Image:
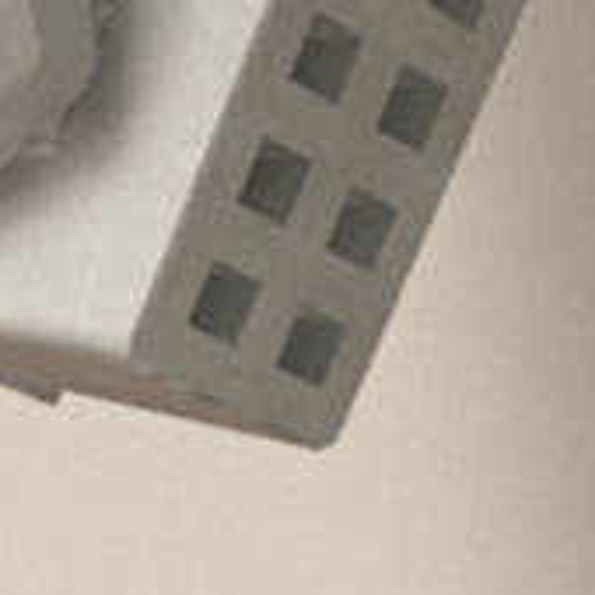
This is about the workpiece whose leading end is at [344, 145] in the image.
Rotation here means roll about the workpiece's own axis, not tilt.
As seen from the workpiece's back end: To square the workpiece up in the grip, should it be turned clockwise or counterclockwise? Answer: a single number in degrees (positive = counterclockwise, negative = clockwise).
-14
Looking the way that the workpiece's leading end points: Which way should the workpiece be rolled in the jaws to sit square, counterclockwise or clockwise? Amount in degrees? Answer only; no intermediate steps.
14 deg clockwise
